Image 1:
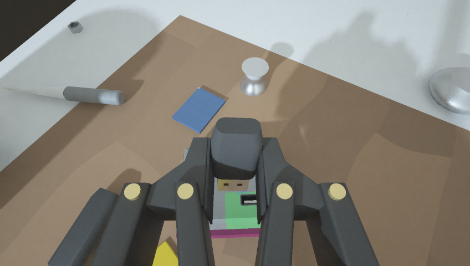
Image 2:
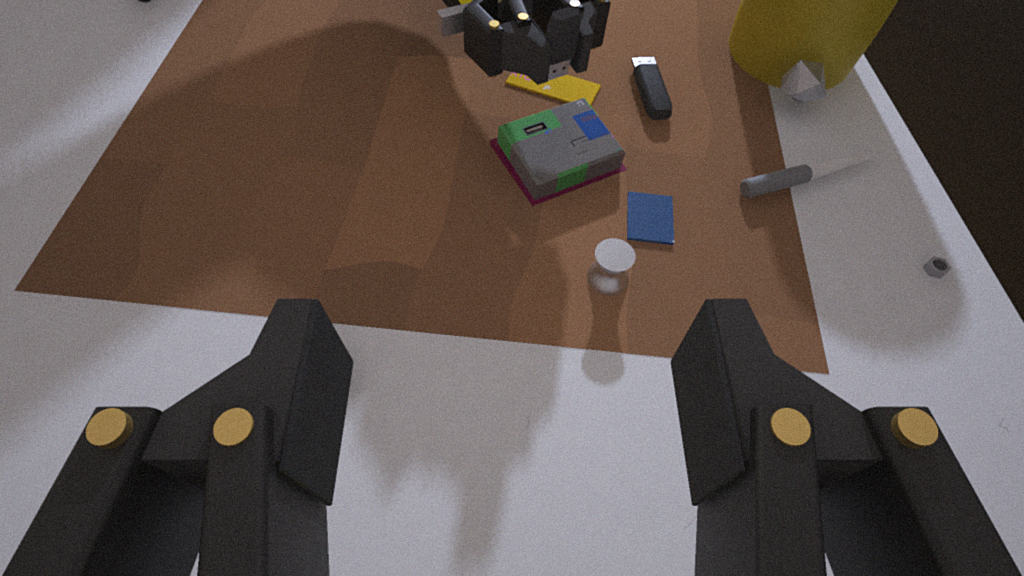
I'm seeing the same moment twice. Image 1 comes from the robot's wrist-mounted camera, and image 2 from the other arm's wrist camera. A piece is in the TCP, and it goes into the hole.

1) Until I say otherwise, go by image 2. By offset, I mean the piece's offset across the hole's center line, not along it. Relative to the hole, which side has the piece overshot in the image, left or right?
Right

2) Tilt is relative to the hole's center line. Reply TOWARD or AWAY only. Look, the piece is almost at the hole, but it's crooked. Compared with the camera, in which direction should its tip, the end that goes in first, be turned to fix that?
TOWARD

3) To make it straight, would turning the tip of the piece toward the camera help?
Yes

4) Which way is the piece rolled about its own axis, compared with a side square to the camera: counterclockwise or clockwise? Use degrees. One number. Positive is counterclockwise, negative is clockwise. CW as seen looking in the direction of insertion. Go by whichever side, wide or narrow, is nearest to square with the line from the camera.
33.9

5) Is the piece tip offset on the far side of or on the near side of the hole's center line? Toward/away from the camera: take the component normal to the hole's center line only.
far side

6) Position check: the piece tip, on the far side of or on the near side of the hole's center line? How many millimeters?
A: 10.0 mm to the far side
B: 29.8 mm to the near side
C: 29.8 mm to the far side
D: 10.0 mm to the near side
A

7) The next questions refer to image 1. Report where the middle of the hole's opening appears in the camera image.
[253, 199]

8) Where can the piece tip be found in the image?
[232, 185]

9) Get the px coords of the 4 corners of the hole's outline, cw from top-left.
[241, 195], [264, 194], [265, 203], [241, 204]

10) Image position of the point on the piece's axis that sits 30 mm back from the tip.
[236, 142]

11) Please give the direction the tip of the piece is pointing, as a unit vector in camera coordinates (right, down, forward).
[-0.06, 0.62, 0.78]

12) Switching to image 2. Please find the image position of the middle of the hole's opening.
[535, 128]

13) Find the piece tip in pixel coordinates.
[555, 74]

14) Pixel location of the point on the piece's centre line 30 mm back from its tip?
[563, 27]

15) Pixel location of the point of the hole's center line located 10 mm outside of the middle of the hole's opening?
[537, 115]

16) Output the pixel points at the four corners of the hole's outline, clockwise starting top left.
[523, 128], [542, 122], [547, 128], [527, 134]

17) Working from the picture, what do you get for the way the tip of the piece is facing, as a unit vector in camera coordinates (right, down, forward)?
[-0.05, 0.40, 0.92]

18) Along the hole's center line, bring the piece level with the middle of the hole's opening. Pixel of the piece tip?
[548, 117]

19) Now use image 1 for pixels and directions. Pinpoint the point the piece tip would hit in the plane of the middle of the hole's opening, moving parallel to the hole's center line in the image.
[232, 209]

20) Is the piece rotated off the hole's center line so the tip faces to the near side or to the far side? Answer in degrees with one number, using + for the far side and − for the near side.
-3.9

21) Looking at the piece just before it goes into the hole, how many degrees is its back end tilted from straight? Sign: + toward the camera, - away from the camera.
-3.9°
